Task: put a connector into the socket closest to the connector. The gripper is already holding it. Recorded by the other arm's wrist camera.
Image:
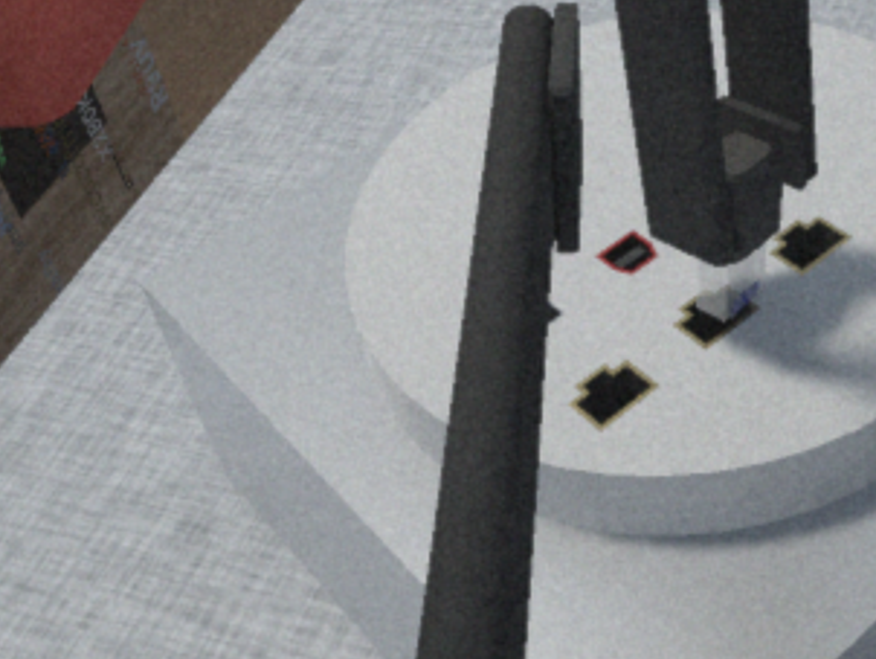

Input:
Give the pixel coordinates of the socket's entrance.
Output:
[716, 316]
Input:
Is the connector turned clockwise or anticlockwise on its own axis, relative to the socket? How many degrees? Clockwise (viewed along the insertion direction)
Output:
Anticlockwise, 9 degrees
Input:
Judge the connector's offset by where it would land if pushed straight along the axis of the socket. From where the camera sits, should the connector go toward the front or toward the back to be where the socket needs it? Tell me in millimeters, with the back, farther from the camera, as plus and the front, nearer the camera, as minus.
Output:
-2.7 mm
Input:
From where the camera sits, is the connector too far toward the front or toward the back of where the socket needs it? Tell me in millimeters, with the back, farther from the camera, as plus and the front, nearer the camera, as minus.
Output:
+2.7 mm
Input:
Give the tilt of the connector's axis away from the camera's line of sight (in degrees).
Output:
49 degrees
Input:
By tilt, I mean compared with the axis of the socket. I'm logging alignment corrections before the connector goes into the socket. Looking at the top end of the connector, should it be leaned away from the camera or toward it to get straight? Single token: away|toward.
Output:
toward
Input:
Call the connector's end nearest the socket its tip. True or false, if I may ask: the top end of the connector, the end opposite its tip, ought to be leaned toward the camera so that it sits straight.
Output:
True
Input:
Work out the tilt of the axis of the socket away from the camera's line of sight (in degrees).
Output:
43 degrees
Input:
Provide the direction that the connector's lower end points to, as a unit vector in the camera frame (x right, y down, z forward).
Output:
[0.00, 0.83, 0.55]
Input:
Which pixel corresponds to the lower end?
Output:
[730, 299]
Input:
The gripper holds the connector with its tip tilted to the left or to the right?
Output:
The tip is tilted to the left.
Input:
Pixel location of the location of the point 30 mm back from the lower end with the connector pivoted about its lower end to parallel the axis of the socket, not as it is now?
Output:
[719, 176]
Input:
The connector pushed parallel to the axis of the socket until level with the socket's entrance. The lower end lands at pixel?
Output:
[730, 304]
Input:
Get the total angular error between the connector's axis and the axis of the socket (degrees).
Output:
8 degrees
